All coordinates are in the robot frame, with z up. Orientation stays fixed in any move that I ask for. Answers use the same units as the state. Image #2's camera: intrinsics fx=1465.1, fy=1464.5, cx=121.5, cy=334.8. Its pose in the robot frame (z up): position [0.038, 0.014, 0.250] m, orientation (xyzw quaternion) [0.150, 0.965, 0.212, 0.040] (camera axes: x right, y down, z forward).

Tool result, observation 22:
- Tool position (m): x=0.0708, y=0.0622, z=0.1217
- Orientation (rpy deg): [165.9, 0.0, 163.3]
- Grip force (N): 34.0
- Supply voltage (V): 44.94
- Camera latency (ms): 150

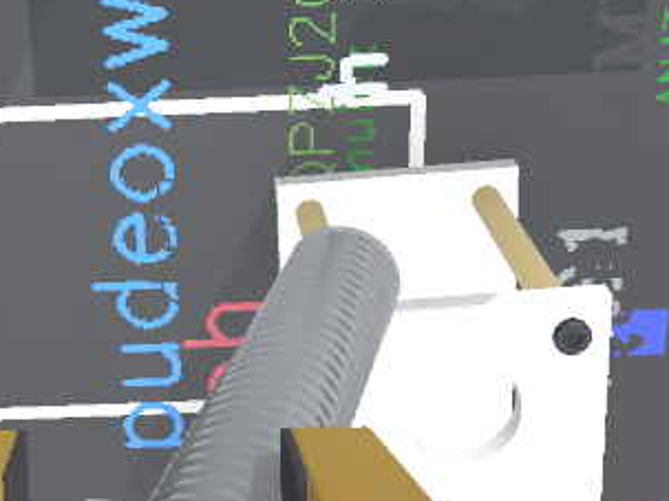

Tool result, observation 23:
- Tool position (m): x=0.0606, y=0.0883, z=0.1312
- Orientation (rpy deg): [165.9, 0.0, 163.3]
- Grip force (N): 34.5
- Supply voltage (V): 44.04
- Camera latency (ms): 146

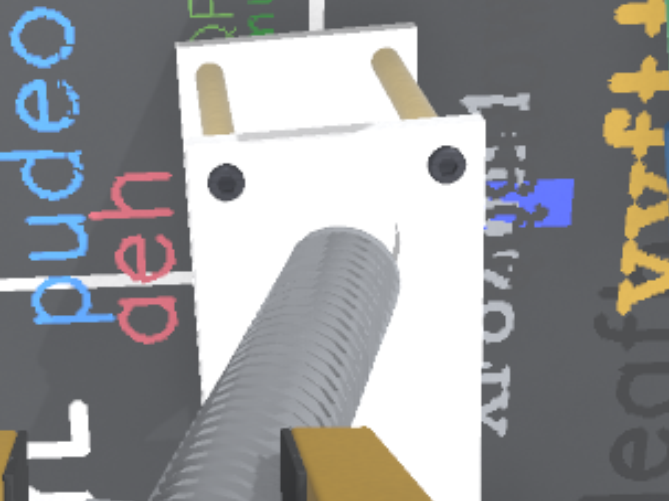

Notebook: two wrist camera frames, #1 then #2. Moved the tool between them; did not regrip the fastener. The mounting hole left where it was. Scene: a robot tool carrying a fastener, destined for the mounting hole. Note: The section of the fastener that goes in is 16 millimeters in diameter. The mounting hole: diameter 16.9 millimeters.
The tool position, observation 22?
x=0.0708, y=0.0622, z=0.1217
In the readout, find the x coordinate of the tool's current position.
0.0606 m
